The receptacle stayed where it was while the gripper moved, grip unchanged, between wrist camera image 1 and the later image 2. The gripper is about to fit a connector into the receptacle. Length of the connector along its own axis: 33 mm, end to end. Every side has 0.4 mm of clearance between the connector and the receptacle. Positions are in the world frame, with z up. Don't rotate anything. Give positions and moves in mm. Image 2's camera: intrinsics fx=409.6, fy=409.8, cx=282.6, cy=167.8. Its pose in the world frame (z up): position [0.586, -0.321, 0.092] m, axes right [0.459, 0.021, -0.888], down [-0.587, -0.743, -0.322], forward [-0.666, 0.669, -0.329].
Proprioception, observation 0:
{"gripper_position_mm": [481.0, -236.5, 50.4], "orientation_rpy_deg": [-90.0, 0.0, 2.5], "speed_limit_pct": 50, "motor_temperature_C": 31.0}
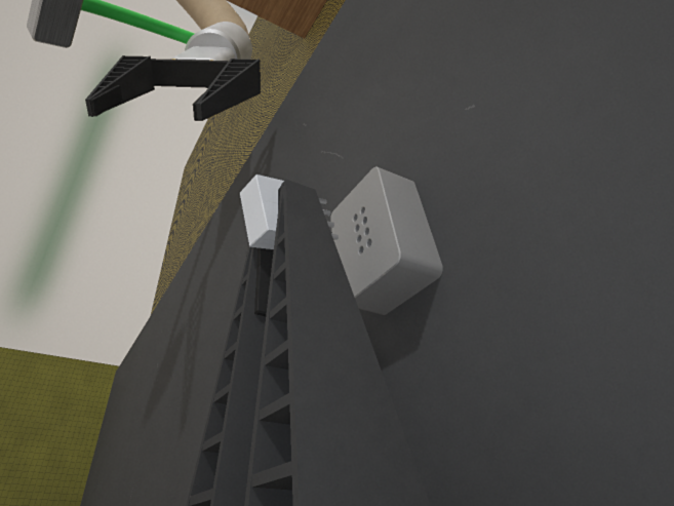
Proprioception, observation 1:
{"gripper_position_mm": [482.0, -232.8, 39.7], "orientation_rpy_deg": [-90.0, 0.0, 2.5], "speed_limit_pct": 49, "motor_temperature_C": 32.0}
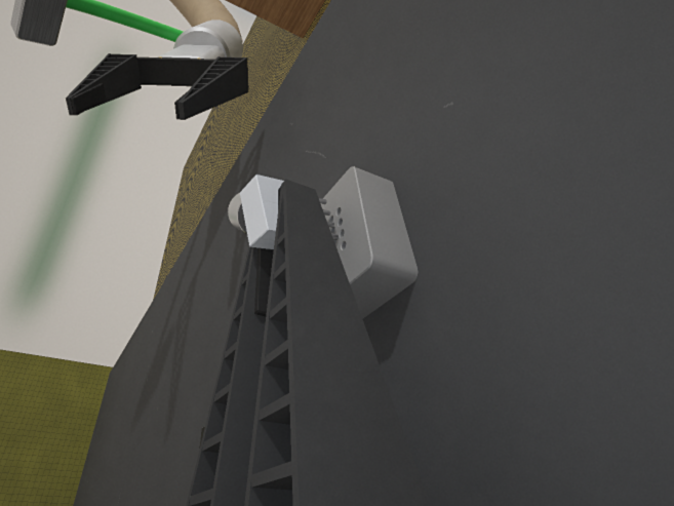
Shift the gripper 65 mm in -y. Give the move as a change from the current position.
[0.0, -65.0, 0.0]
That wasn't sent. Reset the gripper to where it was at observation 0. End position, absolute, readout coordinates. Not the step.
[481.0, -236.5, 50.4]
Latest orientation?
[-90.0, 0.0, 2.5]
